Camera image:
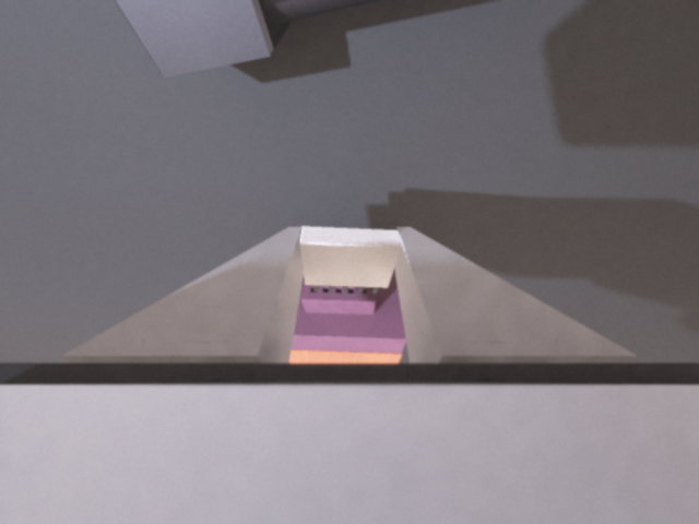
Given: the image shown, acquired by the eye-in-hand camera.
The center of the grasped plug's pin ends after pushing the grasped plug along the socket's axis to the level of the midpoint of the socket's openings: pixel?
(346, 307)
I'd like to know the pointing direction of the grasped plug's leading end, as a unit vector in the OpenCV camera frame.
[-0.07, 0.59, 0.80]
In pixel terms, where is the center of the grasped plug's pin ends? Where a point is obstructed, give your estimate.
(345, 290)
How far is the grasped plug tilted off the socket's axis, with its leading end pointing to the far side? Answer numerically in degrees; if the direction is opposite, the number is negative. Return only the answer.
0.9
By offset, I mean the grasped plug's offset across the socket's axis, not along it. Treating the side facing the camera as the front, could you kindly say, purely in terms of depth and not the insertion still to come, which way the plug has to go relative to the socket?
Toward the back
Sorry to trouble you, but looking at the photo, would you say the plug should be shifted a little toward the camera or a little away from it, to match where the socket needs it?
away
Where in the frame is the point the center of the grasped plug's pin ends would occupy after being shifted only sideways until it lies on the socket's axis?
(337, 272)
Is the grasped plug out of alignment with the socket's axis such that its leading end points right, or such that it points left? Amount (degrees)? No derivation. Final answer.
Left, 5.0°
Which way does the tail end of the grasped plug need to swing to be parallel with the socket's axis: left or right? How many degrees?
Left, 5.0°
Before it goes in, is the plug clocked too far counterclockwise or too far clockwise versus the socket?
counterclockwise
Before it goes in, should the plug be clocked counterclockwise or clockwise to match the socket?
clockwise
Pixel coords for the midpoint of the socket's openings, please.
(338, 290)
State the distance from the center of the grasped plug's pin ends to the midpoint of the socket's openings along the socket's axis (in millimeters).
12.8 mm
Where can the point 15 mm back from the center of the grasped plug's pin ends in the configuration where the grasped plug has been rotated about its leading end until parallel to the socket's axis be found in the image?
(343, 265)
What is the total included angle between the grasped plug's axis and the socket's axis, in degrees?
5.0°
